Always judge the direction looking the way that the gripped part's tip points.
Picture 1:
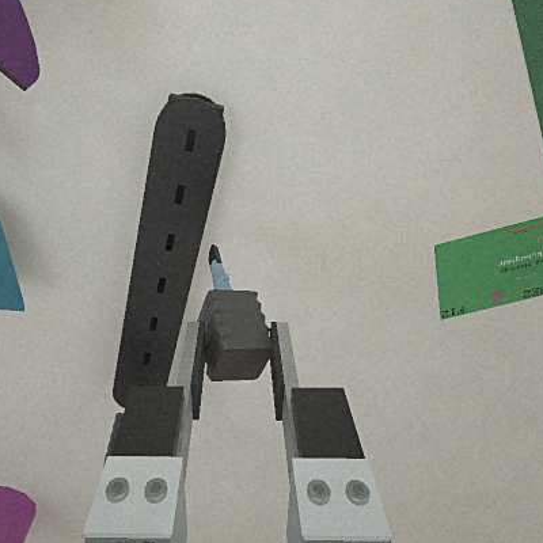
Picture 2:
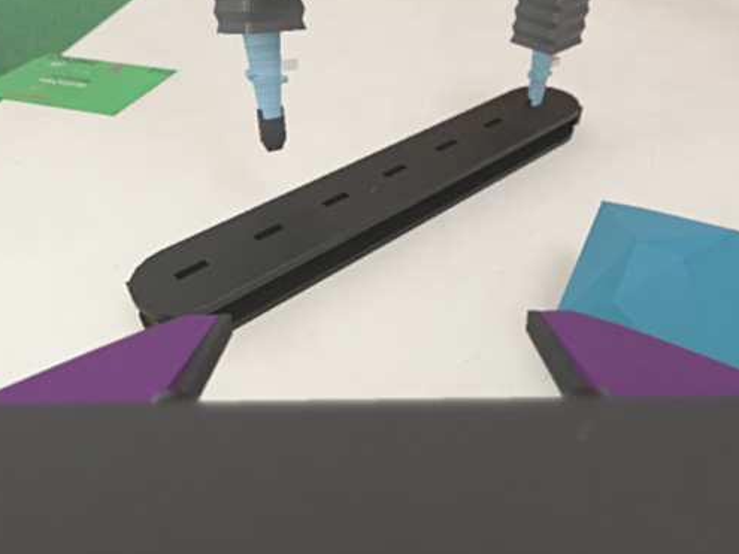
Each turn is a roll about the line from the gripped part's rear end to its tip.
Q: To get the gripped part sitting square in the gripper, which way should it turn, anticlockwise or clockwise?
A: Anticlockwise
